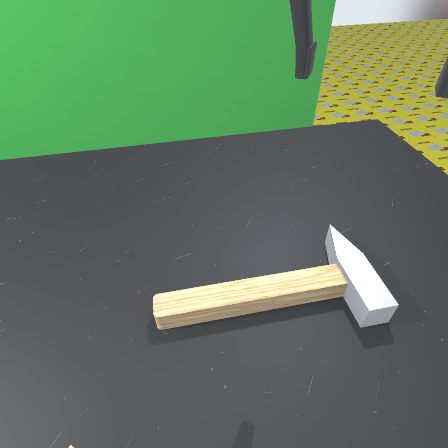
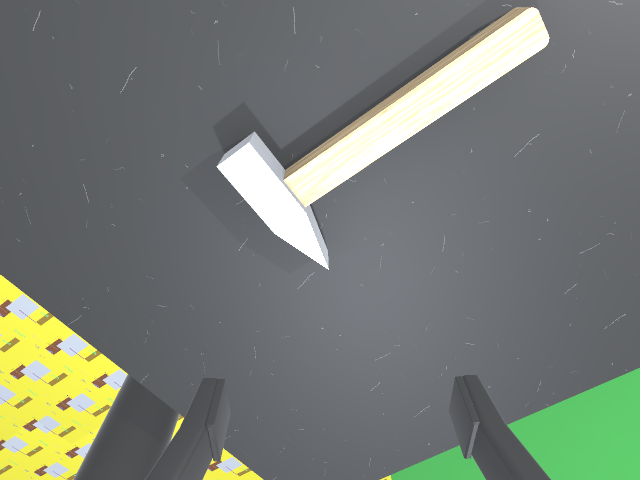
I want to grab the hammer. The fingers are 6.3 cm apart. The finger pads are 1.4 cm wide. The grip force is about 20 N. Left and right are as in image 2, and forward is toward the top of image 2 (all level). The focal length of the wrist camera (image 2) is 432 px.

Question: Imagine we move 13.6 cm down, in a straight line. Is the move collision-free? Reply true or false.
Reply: true

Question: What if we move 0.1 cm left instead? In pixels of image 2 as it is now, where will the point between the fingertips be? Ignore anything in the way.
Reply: (337, 394)

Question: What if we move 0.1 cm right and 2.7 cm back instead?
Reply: (340, 455)
